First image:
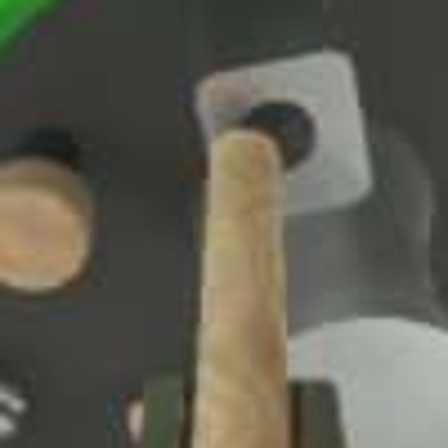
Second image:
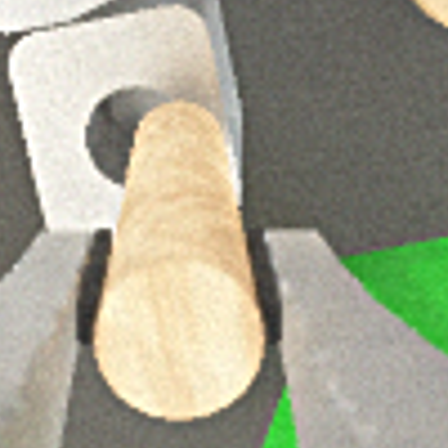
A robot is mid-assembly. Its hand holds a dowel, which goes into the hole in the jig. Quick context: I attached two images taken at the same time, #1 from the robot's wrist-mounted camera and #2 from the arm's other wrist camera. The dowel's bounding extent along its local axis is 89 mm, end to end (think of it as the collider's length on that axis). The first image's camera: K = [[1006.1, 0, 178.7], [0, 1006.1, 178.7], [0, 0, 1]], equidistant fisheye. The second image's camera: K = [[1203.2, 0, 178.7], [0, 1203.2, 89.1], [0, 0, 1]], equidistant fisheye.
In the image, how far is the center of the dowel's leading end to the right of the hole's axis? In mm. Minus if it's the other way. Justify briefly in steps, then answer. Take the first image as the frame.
Tip at (244, 158), hole at (276, 136)
Gap along the axis ≈ 7.6 mm
Pushed straight in, it lands at (242, 140)
Its miss has a component of 34.5 px left
Scale that way ≈ 4.83 px/mm
Offset = 34.5 / 4.83 = 7.1 mm
Answer: -7.1

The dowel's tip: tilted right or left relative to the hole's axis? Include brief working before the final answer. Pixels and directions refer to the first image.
Tip at (244, 158)
50 mm back along its center line: (243, 326)
If it were straight, that would be at (261, 311)
The difference has a component of 20.8 px left
At about 6.28 px/mm, that's 20.8 / 6.28 = 3.3 mm
Its tail end leans asin(3.3 / 50) = 4° that way, so its tip points right
Answer: right

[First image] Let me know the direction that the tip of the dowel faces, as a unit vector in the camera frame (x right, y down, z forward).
[0.06, -0.55, 0.83]

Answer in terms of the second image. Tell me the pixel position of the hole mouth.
(137, 138)

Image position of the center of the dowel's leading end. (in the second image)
(179, 145)

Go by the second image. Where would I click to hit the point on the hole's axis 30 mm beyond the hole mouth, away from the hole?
(117, 189)

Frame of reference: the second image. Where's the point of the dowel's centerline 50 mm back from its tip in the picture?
(179, 225)

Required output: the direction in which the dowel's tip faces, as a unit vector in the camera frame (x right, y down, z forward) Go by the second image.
[0.00, -0.13, 0.99]

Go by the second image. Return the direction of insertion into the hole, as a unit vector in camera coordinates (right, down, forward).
[0.06, -0.19, 0.98]

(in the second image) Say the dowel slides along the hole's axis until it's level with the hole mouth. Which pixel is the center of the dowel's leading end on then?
(181, 134)

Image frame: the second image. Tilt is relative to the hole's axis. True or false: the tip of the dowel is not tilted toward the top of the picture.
True

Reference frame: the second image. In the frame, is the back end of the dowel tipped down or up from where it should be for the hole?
up
